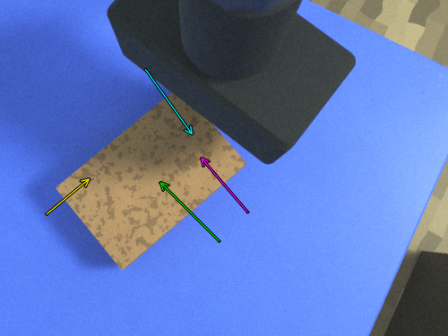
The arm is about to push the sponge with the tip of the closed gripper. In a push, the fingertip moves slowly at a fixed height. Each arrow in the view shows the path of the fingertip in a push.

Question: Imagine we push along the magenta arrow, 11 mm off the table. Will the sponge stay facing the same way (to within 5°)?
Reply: No.
